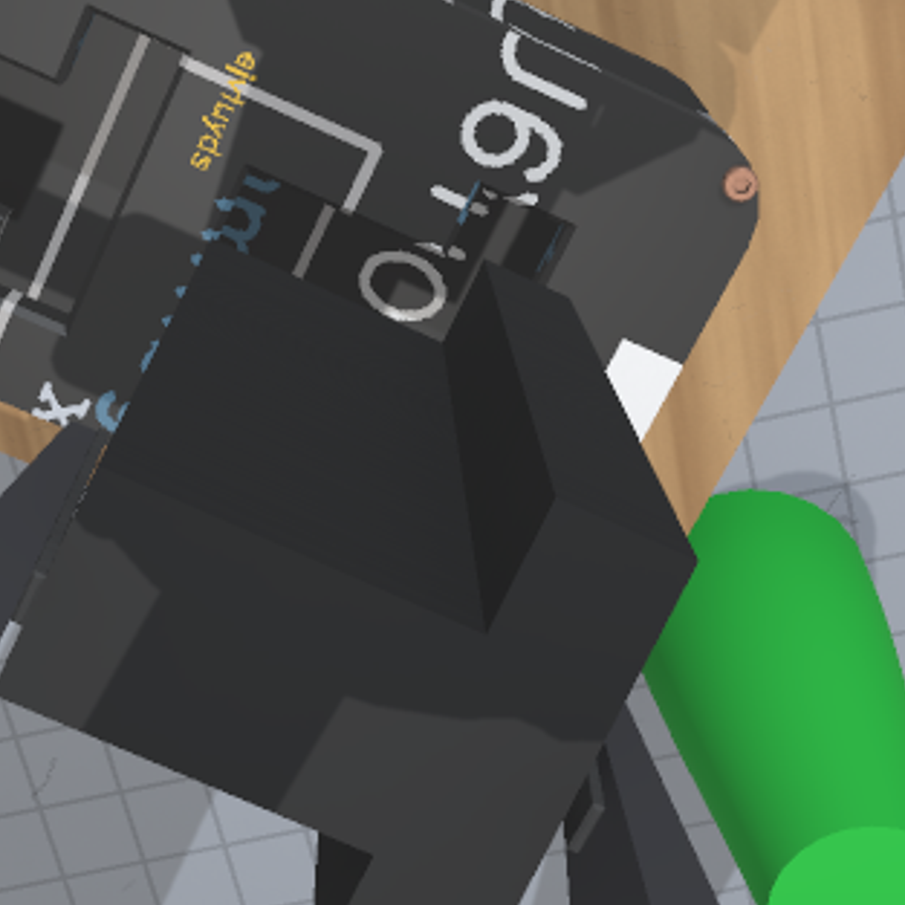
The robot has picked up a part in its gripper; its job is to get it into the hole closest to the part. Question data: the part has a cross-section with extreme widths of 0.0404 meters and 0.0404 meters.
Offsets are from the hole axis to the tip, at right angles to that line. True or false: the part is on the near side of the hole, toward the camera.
True
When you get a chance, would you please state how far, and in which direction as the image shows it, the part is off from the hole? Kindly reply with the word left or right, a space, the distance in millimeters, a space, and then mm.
left 1.7 mm
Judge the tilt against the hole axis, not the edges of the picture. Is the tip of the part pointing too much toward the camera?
No
